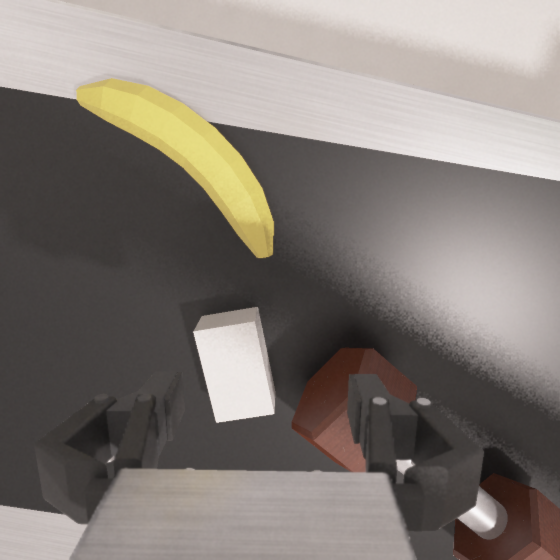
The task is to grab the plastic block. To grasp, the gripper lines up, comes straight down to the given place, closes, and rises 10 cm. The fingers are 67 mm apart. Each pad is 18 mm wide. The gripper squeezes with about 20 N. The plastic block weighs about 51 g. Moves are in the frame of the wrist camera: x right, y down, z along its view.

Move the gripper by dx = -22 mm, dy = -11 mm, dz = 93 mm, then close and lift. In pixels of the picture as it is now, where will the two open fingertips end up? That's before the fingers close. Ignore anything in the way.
[181, 335] and [289, 336]

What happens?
It's held firmly, and lifts cleanly.

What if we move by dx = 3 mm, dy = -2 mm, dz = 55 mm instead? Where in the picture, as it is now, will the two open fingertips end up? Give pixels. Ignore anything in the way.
[212, 361] and [338, 363]

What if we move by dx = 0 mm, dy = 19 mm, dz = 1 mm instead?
[184, 438] and [347, 440]

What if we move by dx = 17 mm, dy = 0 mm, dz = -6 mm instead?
[222, 395] and [393, 397]

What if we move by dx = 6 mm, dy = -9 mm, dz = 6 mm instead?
[200, 366] and [358, 367]
